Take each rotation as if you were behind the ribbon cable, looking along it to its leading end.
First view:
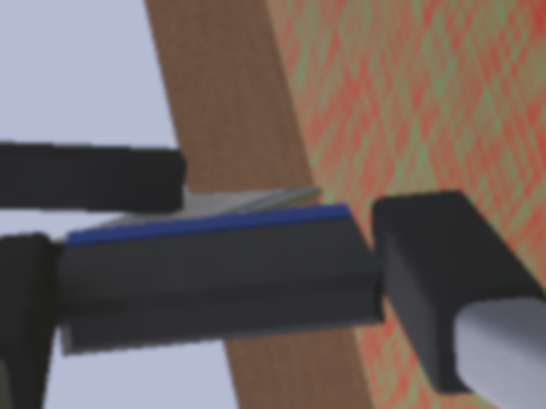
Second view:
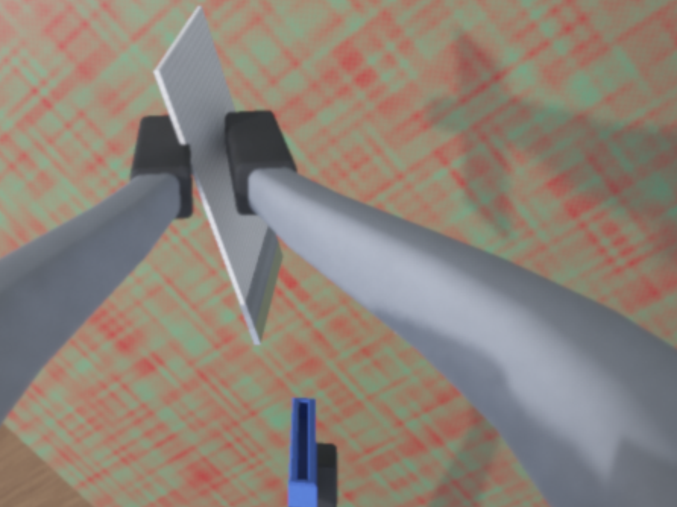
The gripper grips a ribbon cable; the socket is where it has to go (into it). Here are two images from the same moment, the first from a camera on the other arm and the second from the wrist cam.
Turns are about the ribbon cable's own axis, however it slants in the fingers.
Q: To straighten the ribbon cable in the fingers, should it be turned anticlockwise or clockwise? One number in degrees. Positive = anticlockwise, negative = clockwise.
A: 17
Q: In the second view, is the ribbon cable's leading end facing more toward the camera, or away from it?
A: away
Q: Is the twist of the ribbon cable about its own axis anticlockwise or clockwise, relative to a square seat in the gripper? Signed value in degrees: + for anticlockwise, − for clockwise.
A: -17
